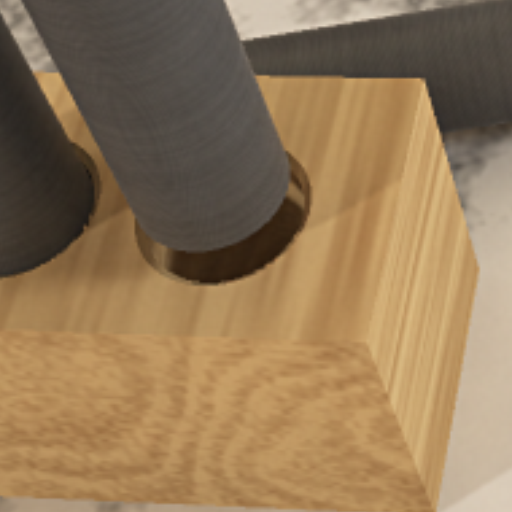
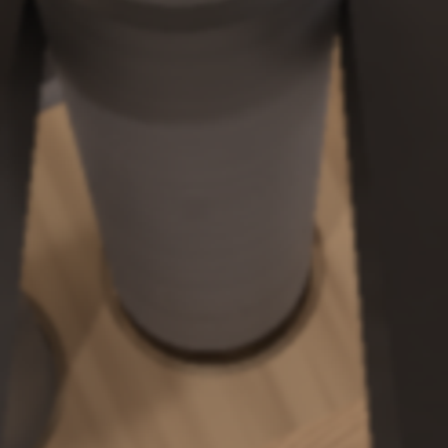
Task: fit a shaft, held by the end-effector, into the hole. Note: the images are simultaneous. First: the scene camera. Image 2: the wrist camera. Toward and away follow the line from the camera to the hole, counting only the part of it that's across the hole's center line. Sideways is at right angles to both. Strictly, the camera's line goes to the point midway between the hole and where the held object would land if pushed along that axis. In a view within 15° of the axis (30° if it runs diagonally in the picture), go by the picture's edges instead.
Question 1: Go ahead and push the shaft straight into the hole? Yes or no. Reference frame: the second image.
Yes. It's lined up and straight, so slide it straight in.
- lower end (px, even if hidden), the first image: (214, 190)
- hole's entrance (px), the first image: (223, 210)
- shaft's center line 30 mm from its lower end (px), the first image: (148, 48)
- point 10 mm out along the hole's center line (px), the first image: (203, 166)
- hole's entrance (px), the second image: (212, 263)
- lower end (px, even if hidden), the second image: (209, 252)
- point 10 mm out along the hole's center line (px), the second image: (210, 239)
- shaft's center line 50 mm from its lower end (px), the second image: (198, 103)
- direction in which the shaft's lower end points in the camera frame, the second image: [0.00, 0.37, 0.93]
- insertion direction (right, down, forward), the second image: [0.00, 0.37, 0.93]
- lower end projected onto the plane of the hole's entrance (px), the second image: (210, 262)
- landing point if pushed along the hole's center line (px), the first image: (222, 208)

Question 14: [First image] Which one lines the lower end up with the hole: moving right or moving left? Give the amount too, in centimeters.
0.0 cm
